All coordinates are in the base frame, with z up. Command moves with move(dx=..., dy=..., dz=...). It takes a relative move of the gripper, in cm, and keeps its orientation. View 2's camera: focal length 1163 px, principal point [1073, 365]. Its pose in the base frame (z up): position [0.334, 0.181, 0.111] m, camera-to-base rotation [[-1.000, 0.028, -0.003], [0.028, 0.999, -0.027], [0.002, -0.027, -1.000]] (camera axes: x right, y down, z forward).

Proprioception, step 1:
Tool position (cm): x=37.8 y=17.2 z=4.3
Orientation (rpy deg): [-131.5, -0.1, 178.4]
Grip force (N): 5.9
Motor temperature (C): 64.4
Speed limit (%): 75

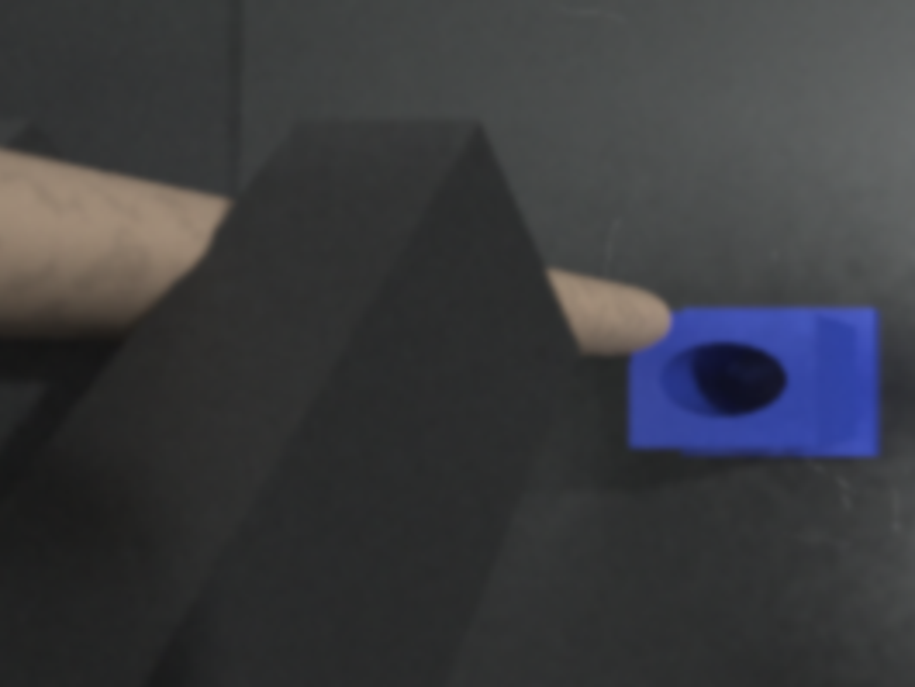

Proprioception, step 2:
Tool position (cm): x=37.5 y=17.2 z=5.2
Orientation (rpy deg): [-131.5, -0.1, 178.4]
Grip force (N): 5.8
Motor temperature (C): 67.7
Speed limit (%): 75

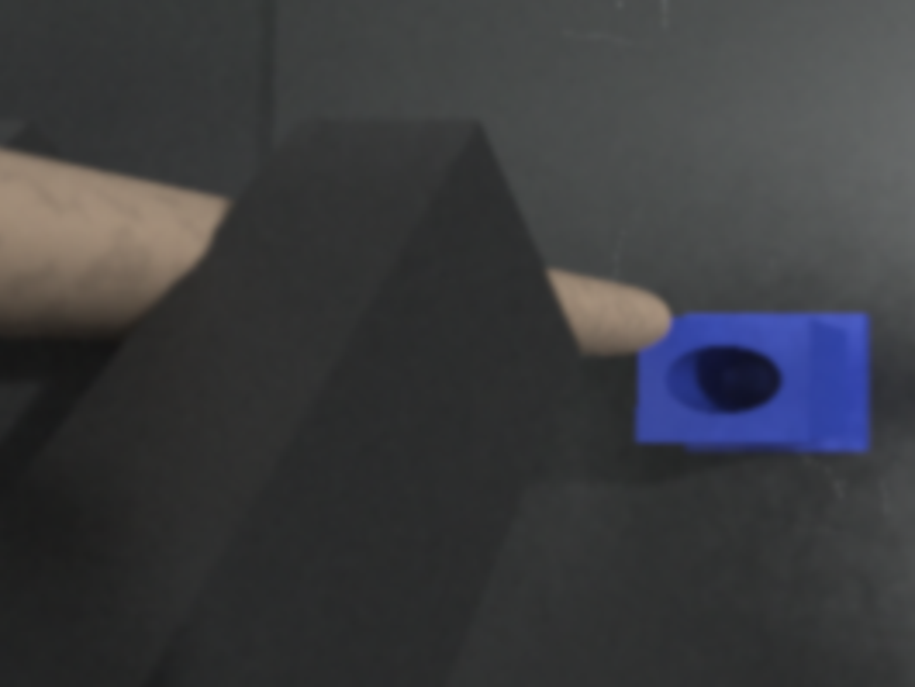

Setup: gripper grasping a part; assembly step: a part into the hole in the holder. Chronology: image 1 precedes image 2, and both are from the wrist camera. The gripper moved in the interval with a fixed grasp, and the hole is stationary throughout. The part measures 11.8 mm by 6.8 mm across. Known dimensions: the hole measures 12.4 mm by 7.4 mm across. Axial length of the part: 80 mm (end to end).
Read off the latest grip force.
5.8 N

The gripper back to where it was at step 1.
move(dx=0.3, dy=0.0, dz=-0.9)

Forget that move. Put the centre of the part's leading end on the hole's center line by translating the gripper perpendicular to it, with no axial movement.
move(dx=-0.8, dy=0.6, dz=0.0)

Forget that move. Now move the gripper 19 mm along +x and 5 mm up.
move(dx=1.9, dy=0.0, dz=0.5)
